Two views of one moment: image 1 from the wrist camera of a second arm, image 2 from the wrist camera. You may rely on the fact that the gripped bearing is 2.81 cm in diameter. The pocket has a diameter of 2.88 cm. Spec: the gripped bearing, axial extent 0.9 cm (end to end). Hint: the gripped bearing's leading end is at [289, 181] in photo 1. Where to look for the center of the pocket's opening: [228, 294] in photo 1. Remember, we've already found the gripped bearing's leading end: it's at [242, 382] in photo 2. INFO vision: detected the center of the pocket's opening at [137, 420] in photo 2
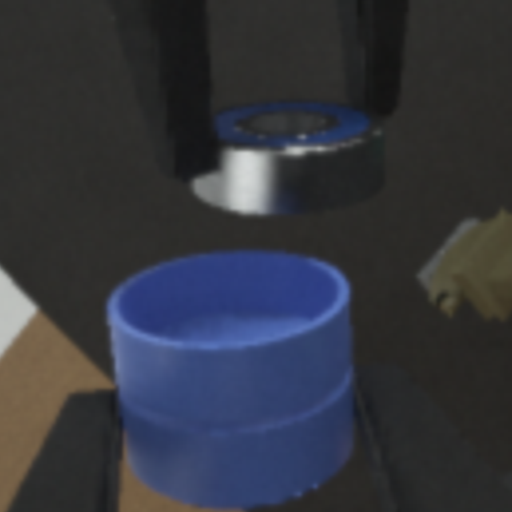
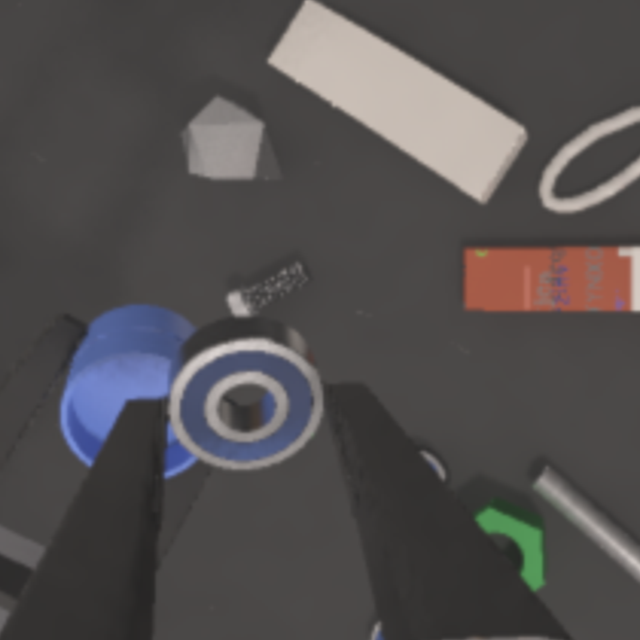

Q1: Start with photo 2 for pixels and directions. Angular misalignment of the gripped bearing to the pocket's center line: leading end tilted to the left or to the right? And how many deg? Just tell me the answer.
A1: Left, 1°

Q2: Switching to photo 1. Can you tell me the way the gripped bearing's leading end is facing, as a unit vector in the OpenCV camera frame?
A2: [0.06, 0.95, 0.30]

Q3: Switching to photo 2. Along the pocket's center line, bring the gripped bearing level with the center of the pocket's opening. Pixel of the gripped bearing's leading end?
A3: [240, 363]

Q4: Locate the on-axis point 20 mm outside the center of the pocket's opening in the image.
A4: [131, 478]

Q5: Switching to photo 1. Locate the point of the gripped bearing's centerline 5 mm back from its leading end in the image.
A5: [288, 148]

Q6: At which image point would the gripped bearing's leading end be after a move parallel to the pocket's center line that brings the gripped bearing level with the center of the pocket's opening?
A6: [292, 229]

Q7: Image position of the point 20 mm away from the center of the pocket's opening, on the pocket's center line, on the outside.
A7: [215, 145]

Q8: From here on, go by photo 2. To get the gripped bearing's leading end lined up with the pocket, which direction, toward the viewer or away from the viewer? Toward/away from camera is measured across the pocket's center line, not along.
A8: Away
